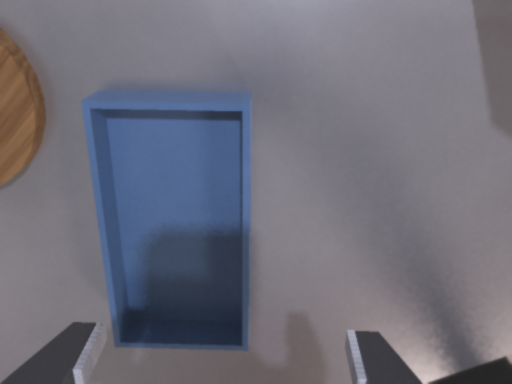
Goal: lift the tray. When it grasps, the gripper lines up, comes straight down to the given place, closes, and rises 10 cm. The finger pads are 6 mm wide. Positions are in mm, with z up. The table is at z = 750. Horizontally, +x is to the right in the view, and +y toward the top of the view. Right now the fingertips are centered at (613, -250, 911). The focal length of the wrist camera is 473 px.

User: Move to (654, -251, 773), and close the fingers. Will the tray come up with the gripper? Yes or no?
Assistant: No

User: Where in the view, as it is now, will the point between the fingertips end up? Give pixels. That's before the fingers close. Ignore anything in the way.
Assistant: (319, 169)
